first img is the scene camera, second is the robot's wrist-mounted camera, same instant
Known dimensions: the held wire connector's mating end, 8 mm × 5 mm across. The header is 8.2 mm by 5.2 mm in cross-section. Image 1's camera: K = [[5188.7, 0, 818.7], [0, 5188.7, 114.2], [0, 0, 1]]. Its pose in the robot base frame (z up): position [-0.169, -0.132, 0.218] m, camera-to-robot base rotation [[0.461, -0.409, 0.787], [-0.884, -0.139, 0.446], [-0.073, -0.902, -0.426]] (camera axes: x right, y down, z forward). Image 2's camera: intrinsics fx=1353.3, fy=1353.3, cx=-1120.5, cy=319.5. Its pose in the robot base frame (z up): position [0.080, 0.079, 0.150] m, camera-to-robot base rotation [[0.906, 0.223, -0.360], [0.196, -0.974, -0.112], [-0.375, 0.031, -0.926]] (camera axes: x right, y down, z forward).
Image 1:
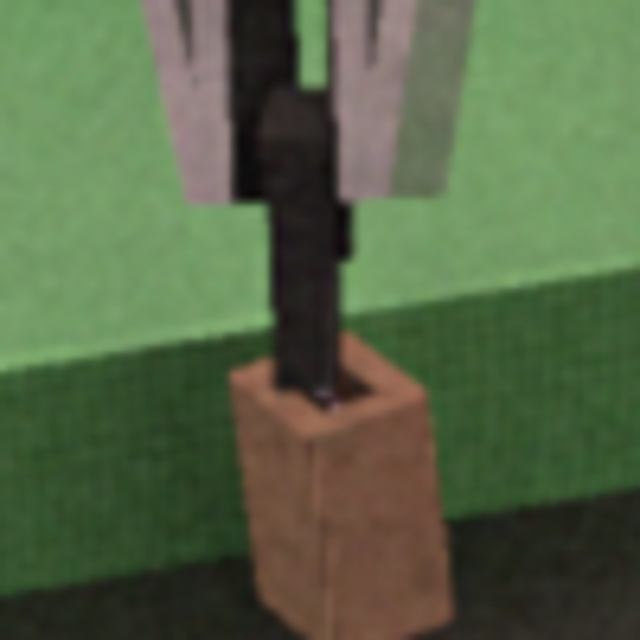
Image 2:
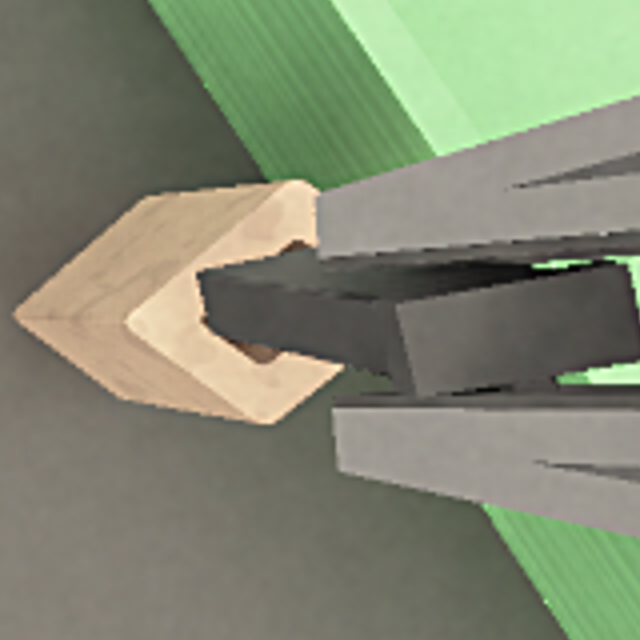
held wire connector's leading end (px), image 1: [308, 372]
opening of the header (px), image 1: [327, 384]
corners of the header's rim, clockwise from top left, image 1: [276, 376], [332, 356], [379, 393], [322, 413]
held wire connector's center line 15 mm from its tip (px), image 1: [303, 207]
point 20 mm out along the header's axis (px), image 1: [299, 164]
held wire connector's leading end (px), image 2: [271, 290]
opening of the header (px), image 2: [280, 302]
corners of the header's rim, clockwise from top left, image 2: [196, 320], [297, 236], [367, 284], [263, 368]
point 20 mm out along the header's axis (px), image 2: [479, 309]
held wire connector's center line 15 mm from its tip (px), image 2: [415, 314]
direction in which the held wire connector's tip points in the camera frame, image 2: [0.36, -0.12, 0.92]
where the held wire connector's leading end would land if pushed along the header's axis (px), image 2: [257, 289]
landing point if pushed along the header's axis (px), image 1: [311, 391]

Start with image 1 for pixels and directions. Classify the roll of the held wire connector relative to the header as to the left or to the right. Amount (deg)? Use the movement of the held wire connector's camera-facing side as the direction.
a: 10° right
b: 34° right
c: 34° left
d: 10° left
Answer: c

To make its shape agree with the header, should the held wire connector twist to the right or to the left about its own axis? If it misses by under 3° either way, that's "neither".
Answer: right

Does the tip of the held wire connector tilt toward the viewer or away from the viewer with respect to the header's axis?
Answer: away

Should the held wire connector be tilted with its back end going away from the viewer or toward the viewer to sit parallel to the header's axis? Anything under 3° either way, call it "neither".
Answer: neither

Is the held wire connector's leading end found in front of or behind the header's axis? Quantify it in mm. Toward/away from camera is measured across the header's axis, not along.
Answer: 0.8 mm in front

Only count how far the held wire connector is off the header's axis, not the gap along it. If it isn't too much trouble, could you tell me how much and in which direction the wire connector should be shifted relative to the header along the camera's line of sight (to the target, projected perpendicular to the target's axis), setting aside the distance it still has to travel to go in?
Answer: 0.8 mm away from the camera

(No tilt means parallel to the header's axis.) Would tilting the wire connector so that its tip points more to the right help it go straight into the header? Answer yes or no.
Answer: yes

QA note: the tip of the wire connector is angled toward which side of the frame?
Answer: Left

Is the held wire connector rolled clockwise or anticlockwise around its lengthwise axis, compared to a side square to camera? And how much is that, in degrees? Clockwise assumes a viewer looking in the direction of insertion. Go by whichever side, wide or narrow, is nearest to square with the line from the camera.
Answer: Can't tell exactly from this view: somewhere between 11° clockwise and 20° anticlockwise. I'd look again from closer, or from another side.

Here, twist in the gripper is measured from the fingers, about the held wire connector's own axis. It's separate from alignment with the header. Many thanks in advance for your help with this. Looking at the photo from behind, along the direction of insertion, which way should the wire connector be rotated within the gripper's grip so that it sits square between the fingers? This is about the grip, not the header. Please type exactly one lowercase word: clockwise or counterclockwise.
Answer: clockwise
